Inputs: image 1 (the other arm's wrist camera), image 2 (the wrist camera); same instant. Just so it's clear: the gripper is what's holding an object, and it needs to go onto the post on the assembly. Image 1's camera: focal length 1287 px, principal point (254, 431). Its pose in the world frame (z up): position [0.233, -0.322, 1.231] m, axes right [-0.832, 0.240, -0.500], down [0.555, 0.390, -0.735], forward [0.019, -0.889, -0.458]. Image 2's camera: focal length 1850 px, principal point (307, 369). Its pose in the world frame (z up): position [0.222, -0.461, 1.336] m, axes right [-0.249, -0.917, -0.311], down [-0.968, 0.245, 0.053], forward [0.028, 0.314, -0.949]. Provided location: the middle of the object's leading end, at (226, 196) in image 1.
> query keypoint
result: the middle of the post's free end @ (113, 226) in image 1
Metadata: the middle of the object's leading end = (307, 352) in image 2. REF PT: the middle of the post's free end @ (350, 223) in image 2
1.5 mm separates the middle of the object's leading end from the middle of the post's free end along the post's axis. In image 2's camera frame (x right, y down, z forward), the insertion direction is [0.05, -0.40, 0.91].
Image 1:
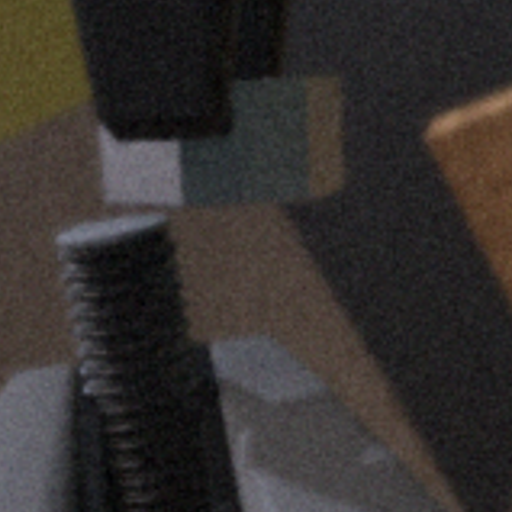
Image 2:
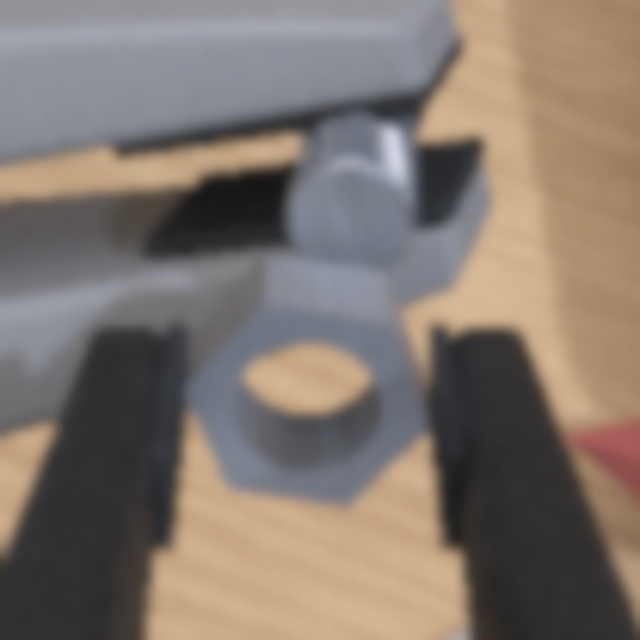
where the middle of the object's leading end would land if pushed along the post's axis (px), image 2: (308, 345)
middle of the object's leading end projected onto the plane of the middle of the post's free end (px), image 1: (229, 216)
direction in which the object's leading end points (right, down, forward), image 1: [0.05, 0.96, 0.26]
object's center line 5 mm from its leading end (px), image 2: (307, 385)
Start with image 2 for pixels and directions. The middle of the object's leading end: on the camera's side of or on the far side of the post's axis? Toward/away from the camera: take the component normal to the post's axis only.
far side
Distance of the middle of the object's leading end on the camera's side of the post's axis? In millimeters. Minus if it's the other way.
-10.3
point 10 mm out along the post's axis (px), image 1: (89, 99)
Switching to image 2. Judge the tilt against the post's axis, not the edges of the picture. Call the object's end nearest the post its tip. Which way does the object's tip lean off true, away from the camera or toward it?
Toward
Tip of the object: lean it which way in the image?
Right
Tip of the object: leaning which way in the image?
Left
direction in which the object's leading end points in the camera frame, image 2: [0.00, -0.49, 0.87]
